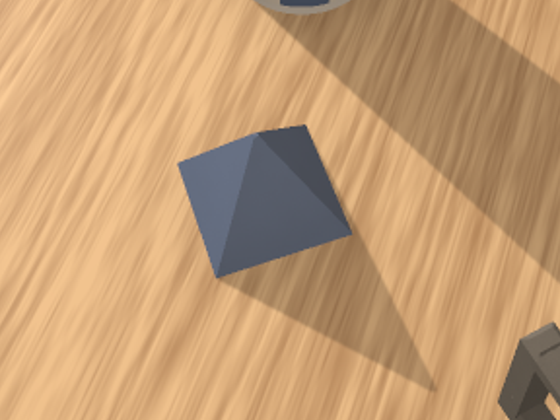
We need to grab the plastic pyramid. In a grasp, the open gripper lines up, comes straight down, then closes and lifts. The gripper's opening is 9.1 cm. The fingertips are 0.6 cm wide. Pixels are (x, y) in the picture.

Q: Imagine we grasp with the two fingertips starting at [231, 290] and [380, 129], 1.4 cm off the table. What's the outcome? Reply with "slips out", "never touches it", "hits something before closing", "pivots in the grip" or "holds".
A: slips out
